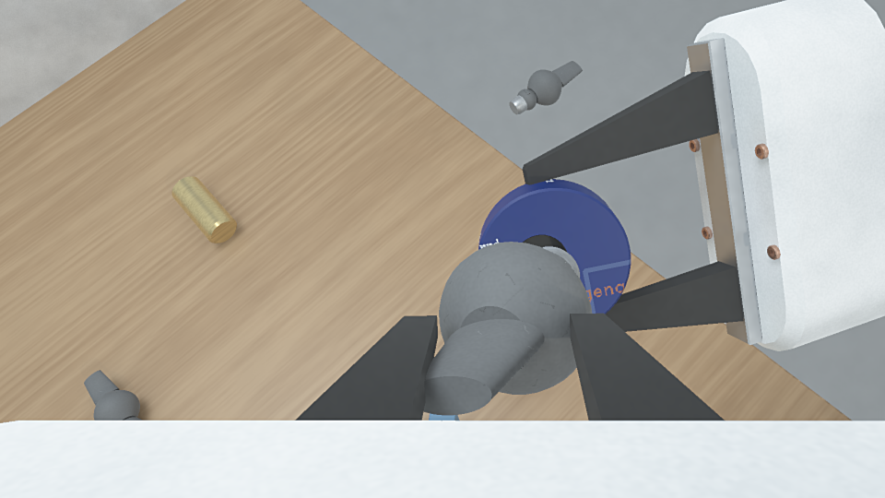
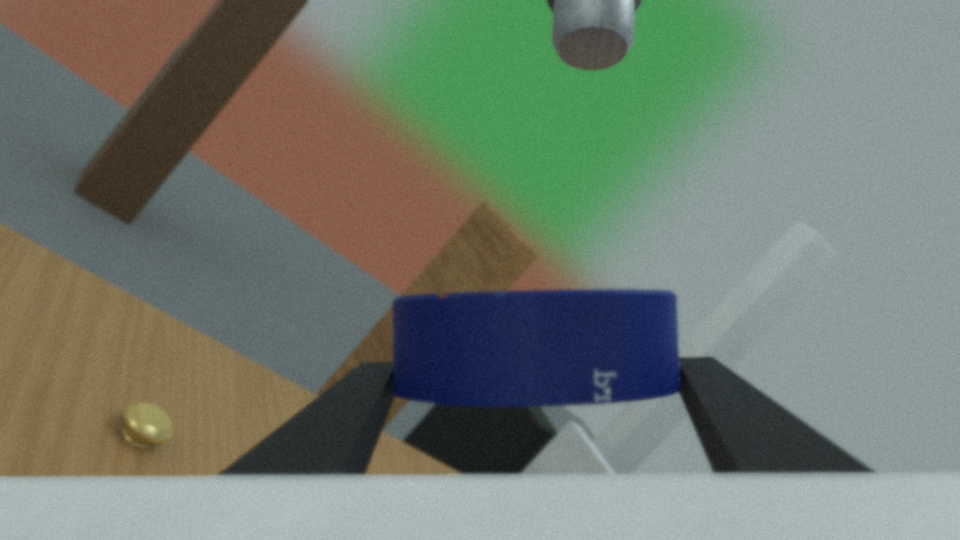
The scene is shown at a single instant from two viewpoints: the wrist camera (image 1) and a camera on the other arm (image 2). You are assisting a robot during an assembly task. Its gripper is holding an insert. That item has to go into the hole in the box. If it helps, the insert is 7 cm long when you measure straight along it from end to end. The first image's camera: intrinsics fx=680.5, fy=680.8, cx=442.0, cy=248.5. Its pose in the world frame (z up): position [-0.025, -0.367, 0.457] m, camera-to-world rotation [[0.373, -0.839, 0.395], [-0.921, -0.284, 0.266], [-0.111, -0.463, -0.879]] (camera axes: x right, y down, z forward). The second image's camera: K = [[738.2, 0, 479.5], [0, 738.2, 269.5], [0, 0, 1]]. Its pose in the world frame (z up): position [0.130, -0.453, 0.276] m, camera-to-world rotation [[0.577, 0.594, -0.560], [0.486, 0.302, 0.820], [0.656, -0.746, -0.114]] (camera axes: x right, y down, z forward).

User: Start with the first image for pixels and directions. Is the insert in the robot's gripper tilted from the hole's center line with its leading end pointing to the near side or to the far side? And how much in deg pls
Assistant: 5.2° to the far side
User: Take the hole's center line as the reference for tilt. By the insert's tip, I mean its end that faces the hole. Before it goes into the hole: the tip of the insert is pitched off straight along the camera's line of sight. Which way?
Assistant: Away from the lens
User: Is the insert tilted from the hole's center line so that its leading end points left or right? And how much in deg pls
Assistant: 16.8° right
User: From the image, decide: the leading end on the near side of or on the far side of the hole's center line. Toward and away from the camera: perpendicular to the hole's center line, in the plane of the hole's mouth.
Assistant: Near side
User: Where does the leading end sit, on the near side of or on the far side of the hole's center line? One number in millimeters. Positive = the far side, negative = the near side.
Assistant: -10
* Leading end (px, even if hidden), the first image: (552, 272)
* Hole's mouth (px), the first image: (541, 260)
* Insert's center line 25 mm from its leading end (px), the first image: (525, 304)
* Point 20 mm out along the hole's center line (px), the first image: (545, 281)
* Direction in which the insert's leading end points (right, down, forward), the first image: [0.38, -0.24, 0.89]
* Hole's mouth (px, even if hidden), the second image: (542, 295)
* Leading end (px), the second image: (592, 49)
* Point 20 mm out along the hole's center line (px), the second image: (539, 182)
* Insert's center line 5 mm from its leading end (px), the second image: (593, 25)
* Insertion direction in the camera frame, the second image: [0.02, 1.00, -0.06]
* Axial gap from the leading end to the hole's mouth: 43 mm
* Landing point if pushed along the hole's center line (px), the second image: (599, 293)
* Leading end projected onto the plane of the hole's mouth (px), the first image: (542, 229)
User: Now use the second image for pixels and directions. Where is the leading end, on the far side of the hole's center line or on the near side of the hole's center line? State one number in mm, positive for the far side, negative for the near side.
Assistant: -2
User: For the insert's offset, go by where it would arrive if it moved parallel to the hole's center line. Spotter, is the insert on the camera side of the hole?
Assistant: Yes
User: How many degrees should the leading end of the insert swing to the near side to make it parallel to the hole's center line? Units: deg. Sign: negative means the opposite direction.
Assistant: -17.1
